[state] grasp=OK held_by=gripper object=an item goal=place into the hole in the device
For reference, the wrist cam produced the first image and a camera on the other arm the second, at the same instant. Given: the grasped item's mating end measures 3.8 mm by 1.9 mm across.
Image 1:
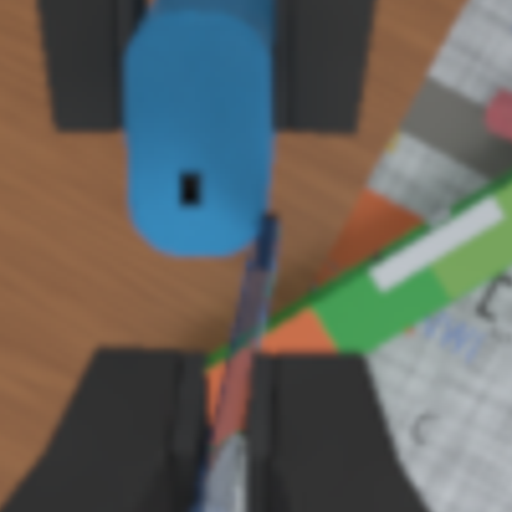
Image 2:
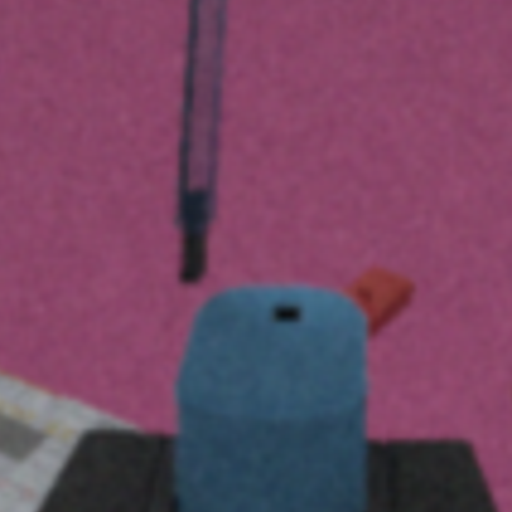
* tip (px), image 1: (269, 226)
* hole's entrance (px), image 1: (190, 189)
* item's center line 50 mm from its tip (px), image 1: (226, 442)
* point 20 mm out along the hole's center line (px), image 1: (174, 253)
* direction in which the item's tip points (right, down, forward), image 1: [-0.04, -0.45, 0.89]
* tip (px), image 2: (193, 279)
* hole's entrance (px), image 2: (287, 312)
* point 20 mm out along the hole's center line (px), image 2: (293, 107)
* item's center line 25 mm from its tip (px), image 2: (207, 25)
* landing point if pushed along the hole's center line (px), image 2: (193, 296)
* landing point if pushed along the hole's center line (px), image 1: (270, 220)
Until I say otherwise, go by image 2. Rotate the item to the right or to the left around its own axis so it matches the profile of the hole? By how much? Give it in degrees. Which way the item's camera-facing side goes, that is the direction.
Unclear from this view: somewhere between 2° right and 43° right. A closer look or another angle would help.
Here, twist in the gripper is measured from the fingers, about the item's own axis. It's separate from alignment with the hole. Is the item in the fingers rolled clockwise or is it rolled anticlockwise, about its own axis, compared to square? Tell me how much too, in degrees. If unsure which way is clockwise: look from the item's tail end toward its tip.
Hard to tell from this view: somewhere between 24° clockwise and 17° anticlockwise. I'd look again from closer, or from another side.
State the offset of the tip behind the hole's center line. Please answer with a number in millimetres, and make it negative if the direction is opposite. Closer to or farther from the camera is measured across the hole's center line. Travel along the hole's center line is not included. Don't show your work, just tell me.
+4.6
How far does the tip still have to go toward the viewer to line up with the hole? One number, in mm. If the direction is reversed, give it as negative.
+4.6
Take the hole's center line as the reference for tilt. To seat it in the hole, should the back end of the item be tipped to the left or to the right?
left
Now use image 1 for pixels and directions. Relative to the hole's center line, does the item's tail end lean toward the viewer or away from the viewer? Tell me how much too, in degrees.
away, 1°
